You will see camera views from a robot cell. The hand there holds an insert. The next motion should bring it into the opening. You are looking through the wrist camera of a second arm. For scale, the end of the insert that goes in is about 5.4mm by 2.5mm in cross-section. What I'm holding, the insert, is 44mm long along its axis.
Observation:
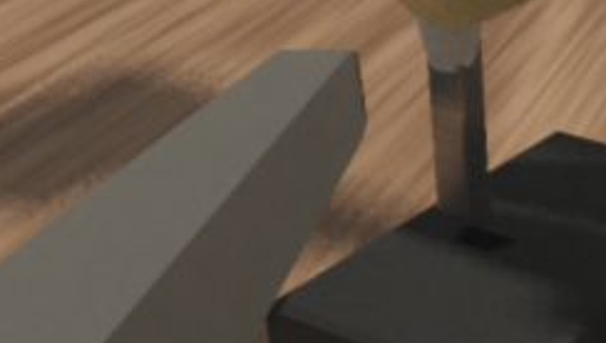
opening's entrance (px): [481, 238]
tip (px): [460, 209]
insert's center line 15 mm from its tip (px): [451, 63]
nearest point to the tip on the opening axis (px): [479, 212]
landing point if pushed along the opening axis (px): [462, 235]
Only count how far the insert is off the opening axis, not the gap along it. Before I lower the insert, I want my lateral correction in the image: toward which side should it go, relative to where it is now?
The right.
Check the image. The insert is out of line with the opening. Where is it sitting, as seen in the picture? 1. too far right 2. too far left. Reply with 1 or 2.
2
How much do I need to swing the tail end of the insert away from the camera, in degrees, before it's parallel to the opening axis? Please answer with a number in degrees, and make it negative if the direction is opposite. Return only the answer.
-1
